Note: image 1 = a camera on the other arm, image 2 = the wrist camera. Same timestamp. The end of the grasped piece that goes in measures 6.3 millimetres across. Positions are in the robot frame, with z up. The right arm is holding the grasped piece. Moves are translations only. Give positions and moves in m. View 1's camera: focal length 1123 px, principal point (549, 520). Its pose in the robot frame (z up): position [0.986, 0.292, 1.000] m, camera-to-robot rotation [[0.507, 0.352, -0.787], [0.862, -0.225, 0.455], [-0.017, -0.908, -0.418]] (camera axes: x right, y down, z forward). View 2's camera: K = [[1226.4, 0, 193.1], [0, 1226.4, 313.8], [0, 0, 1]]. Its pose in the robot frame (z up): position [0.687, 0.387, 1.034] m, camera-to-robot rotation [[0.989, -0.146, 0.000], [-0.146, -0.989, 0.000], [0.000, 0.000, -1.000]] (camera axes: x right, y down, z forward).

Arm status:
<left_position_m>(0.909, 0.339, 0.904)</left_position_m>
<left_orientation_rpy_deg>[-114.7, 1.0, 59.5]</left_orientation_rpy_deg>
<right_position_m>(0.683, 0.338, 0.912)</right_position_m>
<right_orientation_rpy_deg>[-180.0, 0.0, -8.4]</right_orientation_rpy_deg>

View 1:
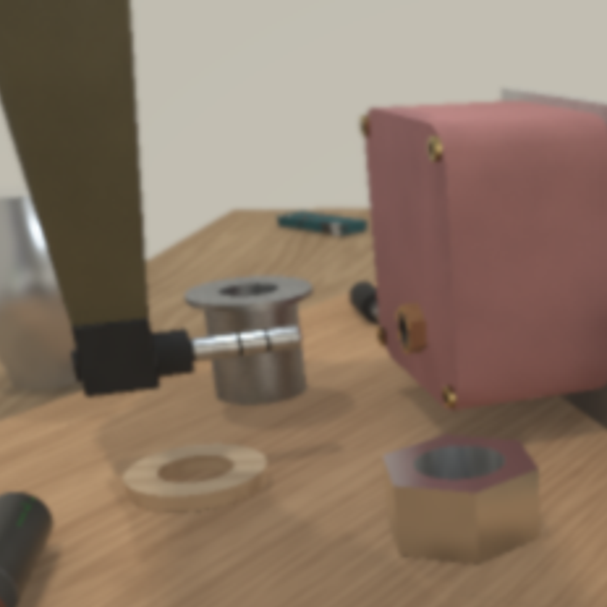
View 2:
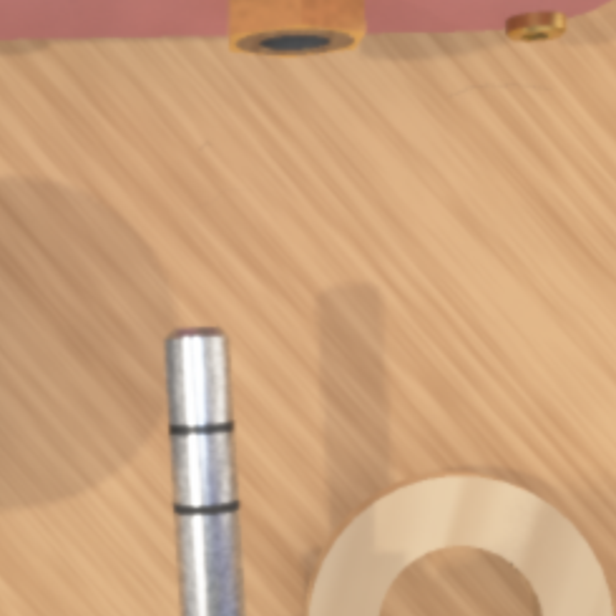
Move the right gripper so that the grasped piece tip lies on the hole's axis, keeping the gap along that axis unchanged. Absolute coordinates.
(0.693, 0.337, 0.913)
